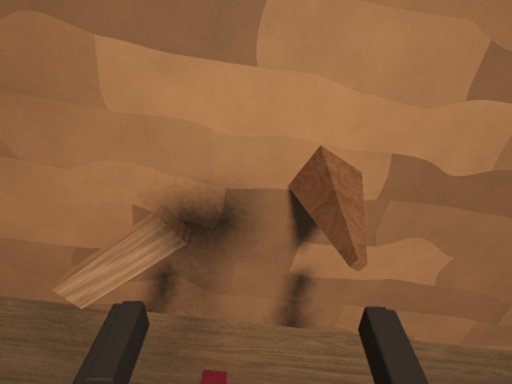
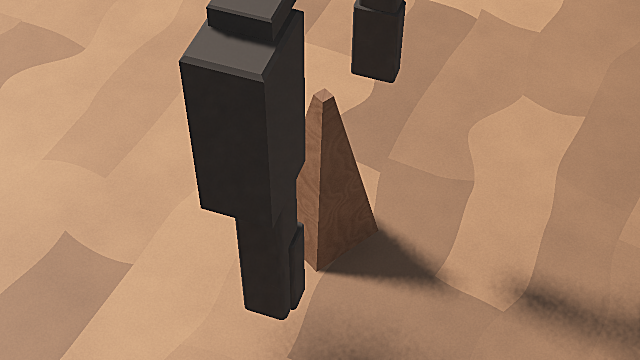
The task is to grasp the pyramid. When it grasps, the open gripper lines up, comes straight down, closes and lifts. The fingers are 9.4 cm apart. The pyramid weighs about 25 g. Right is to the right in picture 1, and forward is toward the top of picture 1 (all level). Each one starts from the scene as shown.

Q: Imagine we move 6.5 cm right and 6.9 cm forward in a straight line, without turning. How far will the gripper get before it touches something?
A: All the way

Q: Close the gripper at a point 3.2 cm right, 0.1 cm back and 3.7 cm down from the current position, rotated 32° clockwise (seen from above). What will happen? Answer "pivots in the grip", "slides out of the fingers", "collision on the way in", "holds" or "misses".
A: misses

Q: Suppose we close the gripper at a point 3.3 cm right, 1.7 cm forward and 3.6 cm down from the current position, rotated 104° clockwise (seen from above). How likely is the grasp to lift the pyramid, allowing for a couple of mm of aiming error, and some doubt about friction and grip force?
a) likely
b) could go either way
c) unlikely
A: b
